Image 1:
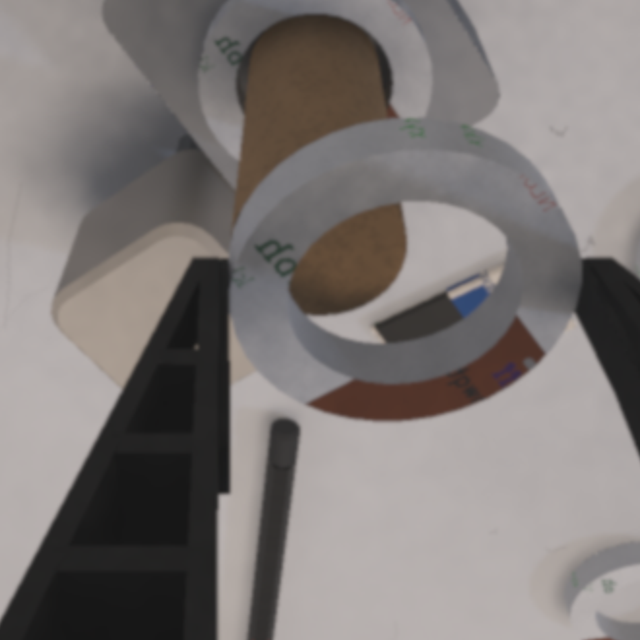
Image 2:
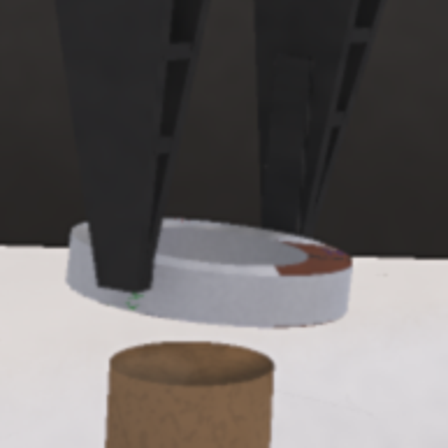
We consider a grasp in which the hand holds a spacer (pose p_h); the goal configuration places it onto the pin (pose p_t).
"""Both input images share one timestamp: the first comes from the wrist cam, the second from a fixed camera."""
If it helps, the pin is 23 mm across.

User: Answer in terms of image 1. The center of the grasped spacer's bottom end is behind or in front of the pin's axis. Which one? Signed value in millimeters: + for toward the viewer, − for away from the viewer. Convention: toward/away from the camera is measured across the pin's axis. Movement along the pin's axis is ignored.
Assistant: +2
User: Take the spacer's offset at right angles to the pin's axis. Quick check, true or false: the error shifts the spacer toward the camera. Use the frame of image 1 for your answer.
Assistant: True
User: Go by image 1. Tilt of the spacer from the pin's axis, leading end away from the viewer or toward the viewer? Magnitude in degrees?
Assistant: Toward, 3°
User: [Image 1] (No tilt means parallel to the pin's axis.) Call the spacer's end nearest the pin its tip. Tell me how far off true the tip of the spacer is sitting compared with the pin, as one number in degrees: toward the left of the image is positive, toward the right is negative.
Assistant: 5°
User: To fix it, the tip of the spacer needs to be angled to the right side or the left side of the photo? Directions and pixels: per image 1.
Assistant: It needs to be angled to the right side.
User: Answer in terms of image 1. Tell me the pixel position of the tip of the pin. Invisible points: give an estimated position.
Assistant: (318, 246)
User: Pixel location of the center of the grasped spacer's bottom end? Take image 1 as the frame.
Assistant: (394, 259)
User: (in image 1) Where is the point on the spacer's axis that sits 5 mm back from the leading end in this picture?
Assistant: (401, 286)
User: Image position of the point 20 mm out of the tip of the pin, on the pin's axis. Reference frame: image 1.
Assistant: (321, 349)
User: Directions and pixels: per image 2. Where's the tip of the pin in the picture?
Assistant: (192, 362)
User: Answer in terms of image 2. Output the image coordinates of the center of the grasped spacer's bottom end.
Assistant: (206, 295)
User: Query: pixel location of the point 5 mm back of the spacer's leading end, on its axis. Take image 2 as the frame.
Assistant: (211, 260)
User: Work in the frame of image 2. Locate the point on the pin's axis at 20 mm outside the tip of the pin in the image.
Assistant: (199, 218)
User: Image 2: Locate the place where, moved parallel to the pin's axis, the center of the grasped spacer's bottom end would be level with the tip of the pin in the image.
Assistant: (204, 344)
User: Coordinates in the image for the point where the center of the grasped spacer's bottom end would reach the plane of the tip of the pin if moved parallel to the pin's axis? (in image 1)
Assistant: (389, 227)
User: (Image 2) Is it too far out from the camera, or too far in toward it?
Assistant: Too far out from the camera, 9 mm.
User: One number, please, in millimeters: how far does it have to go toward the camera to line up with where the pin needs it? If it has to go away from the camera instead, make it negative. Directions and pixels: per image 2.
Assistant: +9 mm
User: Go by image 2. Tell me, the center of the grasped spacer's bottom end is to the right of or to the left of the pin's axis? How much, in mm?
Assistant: Right, 2 mm
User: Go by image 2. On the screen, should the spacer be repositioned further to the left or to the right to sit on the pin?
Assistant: It should be repositioned further to the left.
